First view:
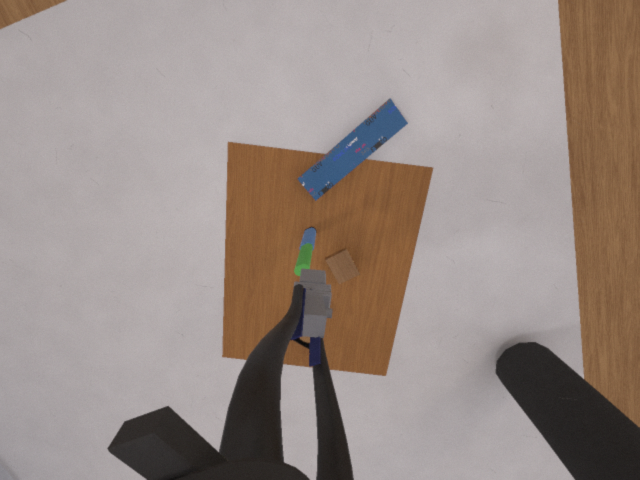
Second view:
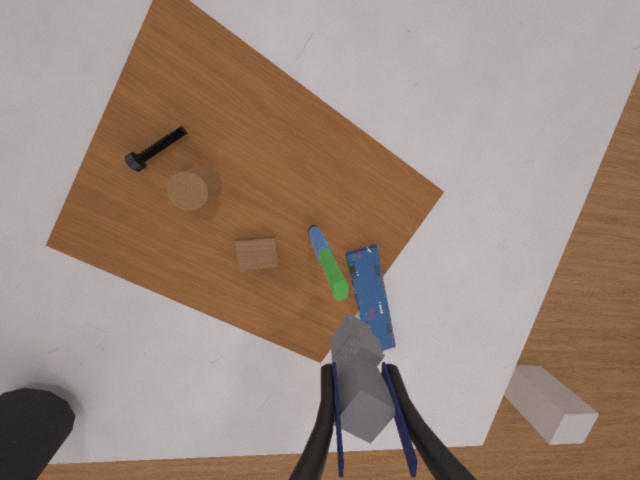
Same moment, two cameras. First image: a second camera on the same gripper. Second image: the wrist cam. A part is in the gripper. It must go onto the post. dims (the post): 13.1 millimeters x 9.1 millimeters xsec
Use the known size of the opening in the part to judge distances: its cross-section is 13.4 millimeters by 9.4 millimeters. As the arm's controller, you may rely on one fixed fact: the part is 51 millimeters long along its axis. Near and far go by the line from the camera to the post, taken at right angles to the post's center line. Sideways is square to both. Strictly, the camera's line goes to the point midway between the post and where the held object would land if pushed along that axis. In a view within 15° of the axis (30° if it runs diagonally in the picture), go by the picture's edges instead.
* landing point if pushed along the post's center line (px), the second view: (339, 306)
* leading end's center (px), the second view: (350, 332)
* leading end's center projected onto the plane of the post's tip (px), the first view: (314, 265)

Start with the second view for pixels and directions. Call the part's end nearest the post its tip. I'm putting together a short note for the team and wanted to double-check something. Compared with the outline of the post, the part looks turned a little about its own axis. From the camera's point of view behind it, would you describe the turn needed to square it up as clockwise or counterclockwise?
Counterclockwise

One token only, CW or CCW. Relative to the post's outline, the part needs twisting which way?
CCW

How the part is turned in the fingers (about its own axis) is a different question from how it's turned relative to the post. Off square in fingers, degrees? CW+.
+32°

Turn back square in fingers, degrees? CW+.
-32°
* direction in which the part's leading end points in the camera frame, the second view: [0.00, -0.26, 0.97]
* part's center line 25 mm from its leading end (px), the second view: (356, 365)
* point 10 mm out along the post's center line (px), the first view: (300, 274)

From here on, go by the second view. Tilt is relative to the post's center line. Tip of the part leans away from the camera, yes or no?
Yes
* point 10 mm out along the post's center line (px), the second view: (344, 299)

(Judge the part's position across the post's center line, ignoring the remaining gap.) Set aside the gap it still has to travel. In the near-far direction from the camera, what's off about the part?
It's too far from the camera.

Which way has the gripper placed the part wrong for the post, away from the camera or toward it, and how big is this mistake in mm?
Away from the camera, 10 mm.
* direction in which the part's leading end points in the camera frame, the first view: [0.00, -0.42, 0.91]

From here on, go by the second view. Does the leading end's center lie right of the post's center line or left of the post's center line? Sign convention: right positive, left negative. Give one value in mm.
-4

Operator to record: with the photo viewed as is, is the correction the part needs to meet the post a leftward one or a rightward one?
Rightward

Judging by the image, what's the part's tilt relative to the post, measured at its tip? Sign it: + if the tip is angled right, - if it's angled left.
7°

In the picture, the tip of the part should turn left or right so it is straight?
left
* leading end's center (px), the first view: (312, 277)
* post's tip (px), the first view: (301, 270)
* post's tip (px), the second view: (340, 290)
